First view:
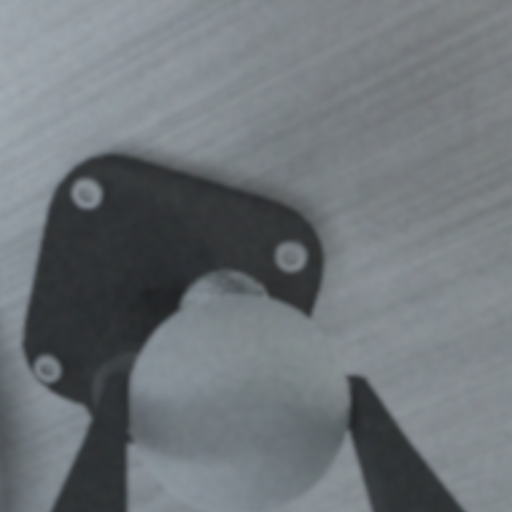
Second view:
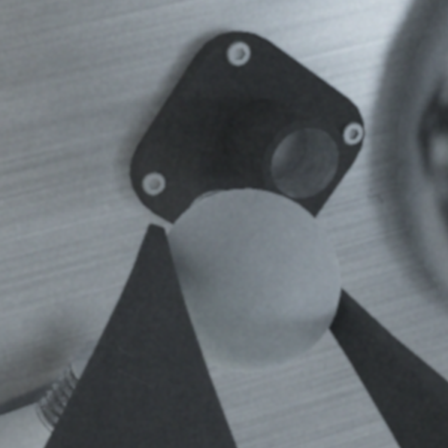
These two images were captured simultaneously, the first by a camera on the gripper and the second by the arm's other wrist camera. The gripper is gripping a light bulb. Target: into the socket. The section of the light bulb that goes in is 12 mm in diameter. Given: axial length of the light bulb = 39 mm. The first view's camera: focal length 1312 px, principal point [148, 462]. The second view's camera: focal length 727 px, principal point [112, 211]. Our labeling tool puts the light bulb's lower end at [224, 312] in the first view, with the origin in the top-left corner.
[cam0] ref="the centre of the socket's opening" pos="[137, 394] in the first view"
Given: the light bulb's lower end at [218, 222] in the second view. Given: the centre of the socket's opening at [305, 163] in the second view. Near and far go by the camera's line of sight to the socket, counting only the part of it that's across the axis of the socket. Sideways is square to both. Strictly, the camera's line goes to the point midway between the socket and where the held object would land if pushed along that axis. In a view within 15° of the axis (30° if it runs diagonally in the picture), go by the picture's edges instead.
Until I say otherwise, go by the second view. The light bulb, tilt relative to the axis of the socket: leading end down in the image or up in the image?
down
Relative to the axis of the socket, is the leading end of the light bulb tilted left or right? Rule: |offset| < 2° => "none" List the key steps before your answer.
Leading end at [218, 222]
30 mm back along its center line: [250, 289]
If it were straight, that would be at [294, 298]
The difference has a component of 43.6 px left
At about 7.11 px/mm, that's 43.6 / 7.11 = 6.1 mm
Its tail end leans asin(6.1 / 30) = 12° that way, so its leading end points right
Final answer: right
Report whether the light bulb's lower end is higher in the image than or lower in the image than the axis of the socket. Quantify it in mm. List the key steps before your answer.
Leading end at [218, 222], socket at [305, 163]
Gap along the axis ≈ 1.3 mm
Pushed straight in, it lands at [215, 219]
Its miss has a component of 50.6 px down in the image
Scale that way ≈ 5.53 px/mm
Offset = 50.6 / 5.53 = 9.2 mm
Final answer: lower, 9.2 mm
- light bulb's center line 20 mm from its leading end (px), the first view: [234, 379]
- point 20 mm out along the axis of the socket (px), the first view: [102, 467]
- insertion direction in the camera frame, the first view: [0.20, -0.49, 0.85]
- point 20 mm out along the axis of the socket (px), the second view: [366, 199]
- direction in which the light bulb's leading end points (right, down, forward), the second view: [0.00, -0.28, 0.96]
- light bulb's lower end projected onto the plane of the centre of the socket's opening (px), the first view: [226, 308]
